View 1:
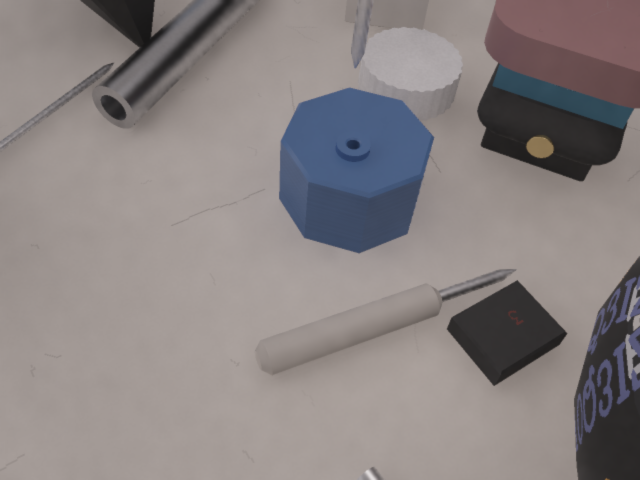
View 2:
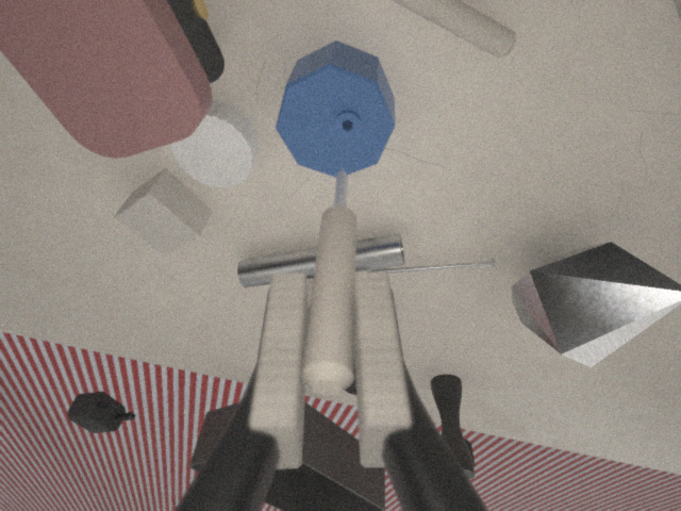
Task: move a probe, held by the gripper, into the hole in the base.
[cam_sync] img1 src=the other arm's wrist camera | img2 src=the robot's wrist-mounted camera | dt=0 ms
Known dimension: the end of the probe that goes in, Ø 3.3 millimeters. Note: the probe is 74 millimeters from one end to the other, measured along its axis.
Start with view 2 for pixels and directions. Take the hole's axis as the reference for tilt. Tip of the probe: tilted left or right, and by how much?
Left by 2°

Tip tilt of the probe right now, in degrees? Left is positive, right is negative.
+2°

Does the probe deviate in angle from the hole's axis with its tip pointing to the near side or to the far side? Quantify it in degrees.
Far side, 3°

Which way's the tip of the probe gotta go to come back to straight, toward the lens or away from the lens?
Toward

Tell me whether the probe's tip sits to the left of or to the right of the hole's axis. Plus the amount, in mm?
Right, 0.4 mm

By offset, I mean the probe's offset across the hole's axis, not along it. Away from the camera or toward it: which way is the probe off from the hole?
away

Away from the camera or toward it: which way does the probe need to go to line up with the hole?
toward

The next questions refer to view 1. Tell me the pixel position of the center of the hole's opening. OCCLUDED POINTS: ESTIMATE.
[353, 143]

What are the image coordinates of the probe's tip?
[355, 67]

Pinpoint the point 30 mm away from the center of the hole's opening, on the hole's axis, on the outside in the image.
[367, 48]

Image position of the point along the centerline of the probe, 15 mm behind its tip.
[363, 15]

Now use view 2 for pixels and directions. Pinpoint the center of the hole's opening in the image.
[347, 125]

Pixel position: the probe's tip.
[342, 168]

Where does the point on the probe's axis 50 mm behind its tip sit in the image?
[334, 285]

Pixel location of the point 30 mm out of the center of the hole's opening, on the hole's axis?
[340, 174]

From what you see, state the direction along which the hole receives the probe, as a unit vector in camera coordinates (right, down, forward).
[0.08, -0.69, 0.72]

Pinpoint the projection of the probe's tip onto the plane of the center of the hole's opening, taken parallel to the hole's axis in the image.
[347, 132]

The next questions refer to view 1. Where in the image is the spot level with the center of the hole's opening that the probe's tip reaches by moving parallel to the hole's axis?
[346, 138]

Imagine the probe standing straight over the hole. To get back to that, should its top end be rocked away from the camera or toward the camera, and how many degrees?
Away from the camera, 4 degrees.

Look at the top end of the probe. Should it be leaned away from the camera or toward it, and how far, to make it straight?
Away from the camera, 4 degrees
